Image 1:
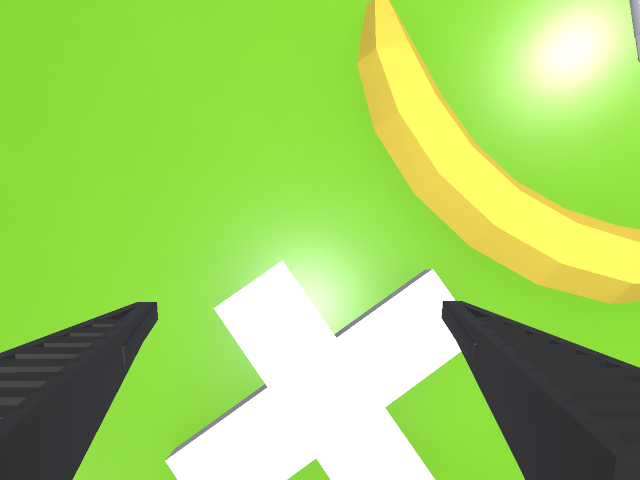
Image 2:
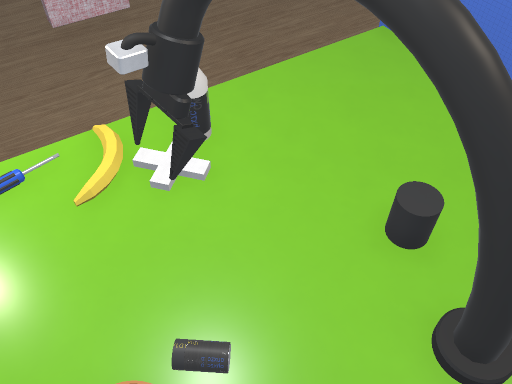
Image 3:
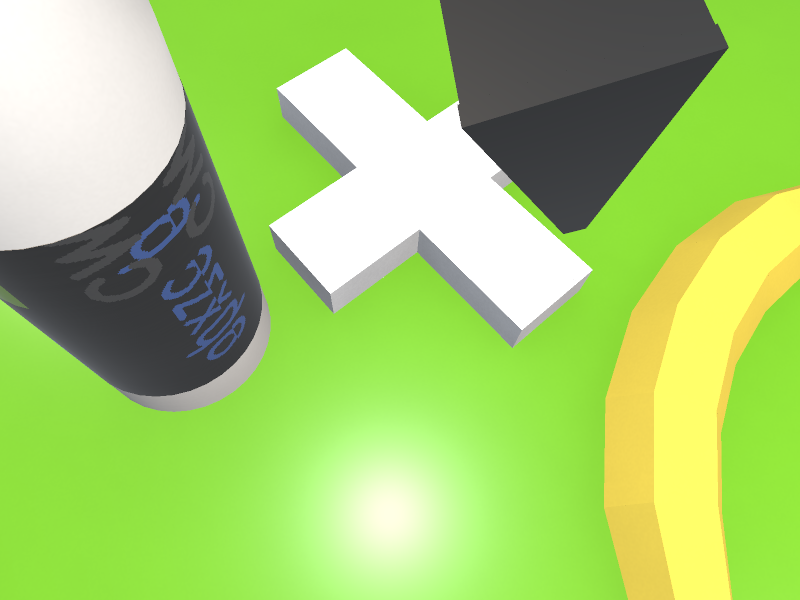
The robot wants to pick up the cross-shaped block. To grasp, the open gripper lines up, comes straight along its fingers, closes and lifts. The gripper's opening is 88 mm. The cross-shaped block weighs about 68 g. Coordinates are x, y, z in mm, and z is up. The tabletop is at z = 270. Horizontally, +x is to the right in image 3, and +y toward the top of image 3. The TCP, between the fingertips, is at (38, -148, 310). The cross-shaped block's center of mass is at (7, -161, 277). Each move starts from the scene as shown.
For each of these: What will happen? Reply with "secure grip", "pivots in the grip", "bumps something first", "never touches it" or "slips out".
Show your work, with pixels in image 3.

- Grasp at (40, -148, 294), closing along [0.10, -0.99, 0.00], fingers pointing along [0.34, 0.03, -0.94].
Open fingertips: (505, 22) and (561, 242)
Their height above the table: 24 mm
Way in: clear.
Between the pads: nothing. They close 10 mm short of it.
Answer: never touches it

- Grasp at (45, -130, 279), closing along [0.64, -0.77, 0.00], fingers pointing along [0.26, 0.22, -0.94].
Open fingertips: (444, 40) and (625, 192)
Their height above the table: 9 mm
Way in: clear.
The fingers overlap it by 6 mm from their tips.
Width at the pads: 29 mm
Once gripped, the pads press on it head-on.
Weight: about 68 g
Center of mass: (422, 185)
The pads can hold that.
Answer: secure grip

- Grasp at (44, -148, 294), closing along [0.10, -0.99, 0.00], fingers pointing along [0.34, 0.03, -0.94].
Open fingertips: (516, 22) and (573, 241)
Their height above the table: 24 mm
Way in: clear.
Between the pads: nothing. They close 10 mm short of it.
Answer: never touches it

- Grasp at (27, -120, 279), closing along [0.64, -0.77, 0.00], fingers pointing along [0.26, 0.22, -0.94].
Open fingertips: (397, 21) and (567, 168)
Their height above the table: 9 mm
Way in: clear.
The fingers overlap it by 6 mm from their tips.
Width at the pads: 31 mm
Once gripped, the pads press on it about 10° from head-on.
Weight: about 68 g
Center of mass: (422, 185)
The pads can hold that.
Answer: secure grip

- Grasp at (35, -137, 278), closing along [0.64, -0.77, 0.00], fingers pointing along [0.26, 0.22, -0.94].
Open fingertips: (419, 56) and (598, 212)
Their height above the table: 8 mm
Way in: clear.
The fingers overlap it by 7 mm from their tips.
Width at the pads: 29 mm
Once gripped, the pads press on it head-on.
Weight: about 68 g
Center of mass: (422, 185)
The pads can hold that.
Answer: secure grip
